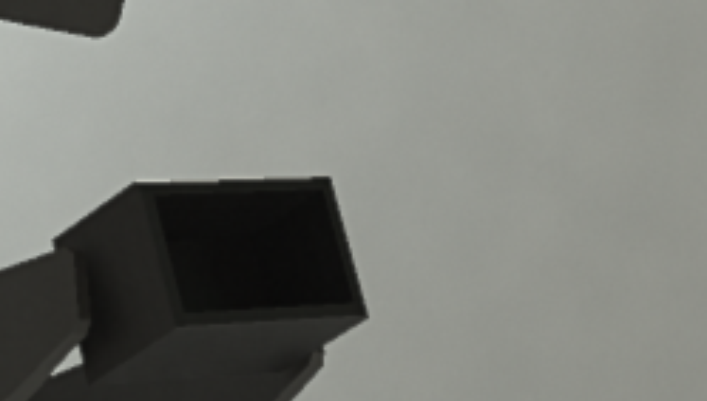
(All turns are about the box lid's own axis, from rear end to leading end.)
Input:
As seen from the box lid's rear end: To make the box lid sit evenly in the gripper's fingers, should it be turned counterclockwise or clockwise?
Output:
Counterclockwise

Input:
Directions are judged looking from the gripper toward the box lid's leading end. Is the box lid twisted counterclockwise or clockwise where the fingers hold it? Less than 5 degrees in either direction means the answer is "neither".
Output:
Clockwise
